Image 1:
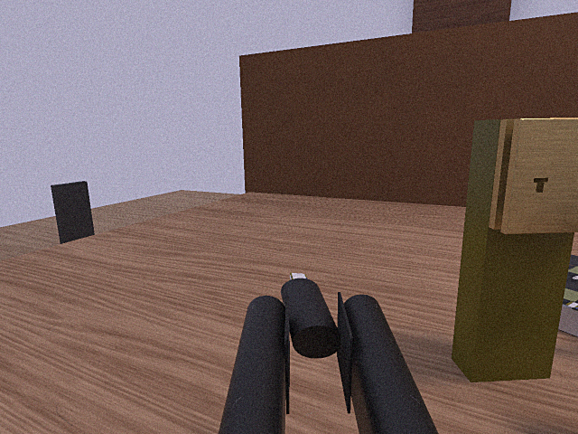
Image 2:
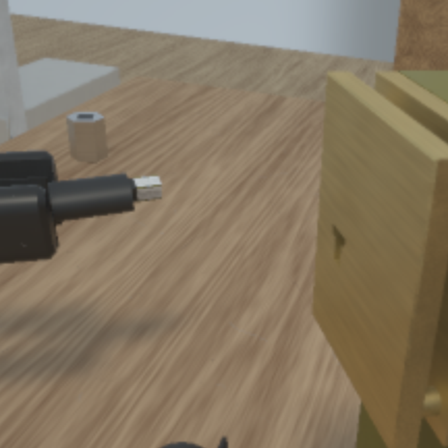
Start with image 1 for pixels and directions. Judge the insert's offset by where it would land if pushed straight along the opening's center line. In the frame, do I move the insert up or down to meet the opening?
up
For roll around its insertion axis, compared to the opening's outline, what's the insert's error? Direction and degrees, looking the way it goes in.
Clockwise 9°
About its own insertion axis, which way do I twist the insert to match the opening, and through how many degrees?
Counterclockwise, through 9 degrees.
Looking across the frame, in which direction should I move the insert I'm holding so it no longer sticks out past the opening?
To the right.
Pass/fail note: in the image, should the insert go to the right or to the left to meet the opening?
To the right
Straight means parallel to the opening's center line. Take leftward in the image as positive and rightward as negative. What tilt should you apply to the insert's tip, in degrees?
-4°
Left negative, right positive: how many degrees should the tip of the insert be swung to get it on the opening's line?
4°
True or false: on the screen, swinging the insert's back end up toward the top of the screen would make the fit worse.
False
